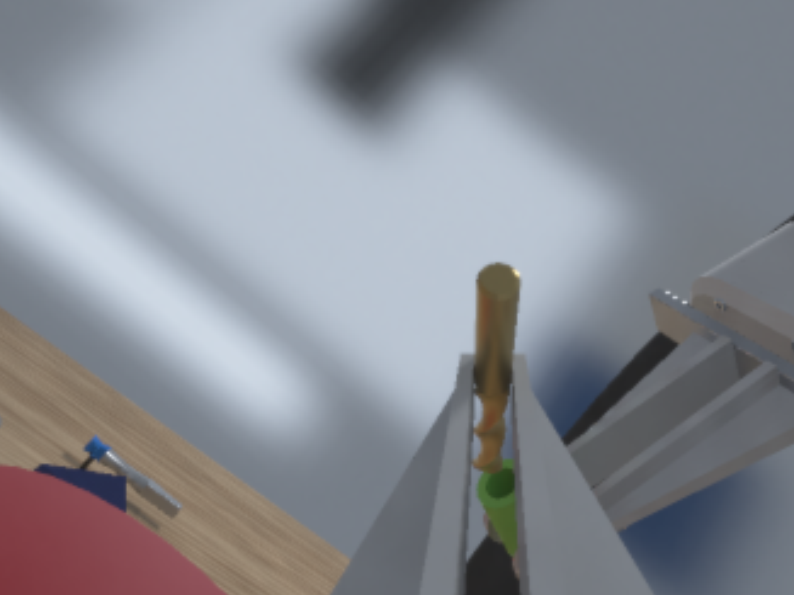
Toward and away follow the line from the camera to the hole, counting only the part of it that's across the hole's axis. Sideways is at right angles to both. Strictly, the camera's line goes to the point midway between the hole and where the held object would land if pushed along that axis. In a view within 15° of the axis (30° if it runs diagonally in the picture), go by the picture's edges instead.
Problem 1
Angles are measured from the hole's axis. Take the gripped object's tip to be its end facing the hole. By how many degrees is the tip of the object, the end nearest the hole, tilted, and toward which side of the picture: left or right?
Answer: 12° to the left

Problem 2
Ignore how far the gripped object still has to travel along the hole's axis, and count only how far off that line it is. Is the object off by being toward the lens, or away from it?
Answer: Toward the lens, 3.5 mm.

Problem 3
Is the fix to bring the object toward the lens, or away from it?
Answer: Away from the lens, 3.5 mm.

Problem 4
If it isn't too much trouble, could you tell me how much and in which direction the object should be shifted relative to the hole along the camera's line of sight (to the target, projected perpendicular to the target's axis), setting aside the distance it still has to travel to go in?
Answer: 3.5 mm away from the camera

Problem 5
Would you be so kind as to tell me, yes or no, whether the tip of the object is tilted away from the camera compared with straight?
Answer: Yes

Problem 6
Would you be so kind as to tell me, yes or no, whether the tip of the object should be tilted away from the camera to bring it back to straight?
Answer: No

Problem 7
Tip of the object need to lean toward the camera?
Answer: Yes
